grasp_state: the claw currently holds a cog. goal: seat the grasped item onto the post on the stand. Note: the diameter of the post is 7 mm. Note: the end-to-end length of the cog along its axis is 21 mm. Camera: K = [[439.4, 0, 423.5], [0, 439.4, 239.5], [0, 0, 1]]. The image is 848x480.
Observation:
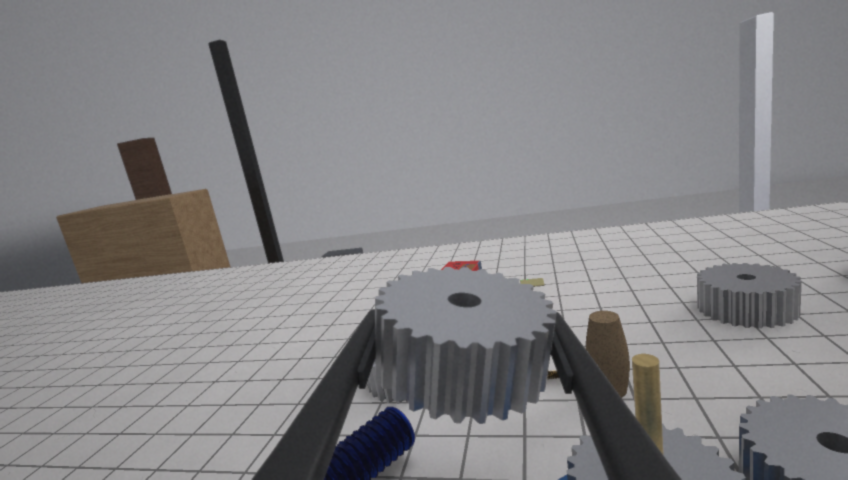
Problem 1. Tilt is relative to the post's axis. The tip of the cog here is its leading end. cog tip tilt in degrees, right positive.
-13
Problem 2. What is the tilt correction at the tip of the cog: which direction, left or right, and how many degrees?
Right, 13°
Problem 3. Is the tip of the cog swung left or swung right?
It's swung left.
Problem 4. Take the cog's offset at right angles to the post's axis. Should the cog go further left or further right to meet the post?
right
